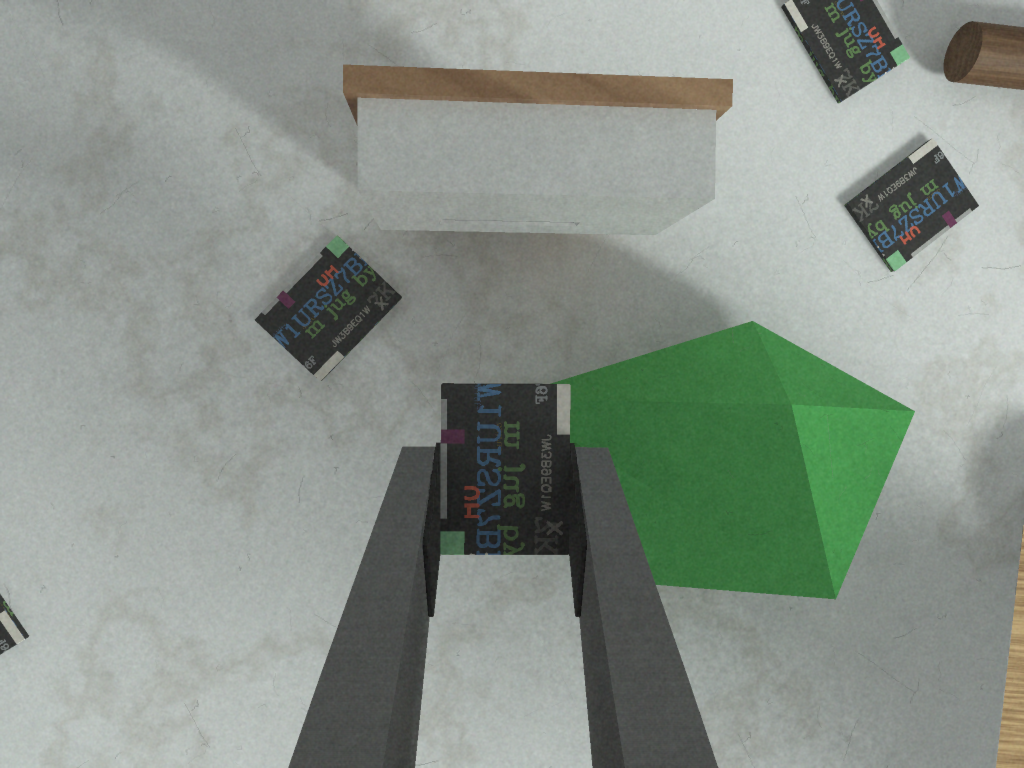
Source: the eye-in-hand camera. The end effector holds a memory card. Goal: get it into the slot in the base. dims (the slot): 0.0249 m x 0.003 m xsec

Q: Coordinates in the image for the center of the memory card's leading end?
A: [505, 383]
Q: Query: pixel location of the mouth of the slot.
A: [509, 222]
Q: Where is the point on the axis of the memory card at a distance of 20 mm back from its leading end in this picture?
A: [505, 490]
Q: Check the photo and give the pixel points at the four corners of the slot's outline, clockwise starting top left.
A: [442, 220], [576, 222], [574, 225], [442, 223]
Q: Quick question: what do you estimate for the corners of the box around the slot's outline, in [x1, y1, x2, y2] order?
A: [442, 220, 576, 225]
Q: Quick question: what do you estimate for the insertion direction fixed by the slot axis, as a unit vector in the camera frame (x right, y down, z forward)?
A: [0.01, -1.00, -0.03]
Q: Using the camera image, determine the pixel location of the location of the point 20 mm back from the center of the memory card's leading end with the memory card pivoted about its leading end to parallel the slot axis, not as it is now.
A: [505, 490]
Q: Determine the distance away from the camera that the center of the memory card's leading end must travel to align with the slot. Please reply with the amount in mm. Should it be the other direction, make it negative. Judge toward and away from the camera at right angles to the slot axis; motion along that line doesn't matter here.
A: +0.7
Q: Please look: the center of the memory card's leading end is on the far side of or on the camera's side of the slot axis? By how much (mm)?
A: 0.7 mm to the camera's side
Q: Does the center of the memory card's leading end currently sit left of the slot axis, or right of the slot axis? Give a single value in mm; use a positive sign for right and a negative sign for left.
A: -0.5
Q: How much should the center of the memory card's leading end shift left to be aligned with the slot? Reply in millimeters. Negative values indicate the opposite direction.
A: -0.5
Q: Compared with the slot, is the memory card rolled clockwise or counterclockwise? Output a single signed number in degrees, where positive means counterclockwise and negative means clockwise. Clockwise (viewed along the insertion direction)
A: +4
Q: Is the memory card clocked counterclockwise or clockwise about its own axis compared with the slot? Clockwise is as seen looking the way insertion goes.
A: Counterclockwise
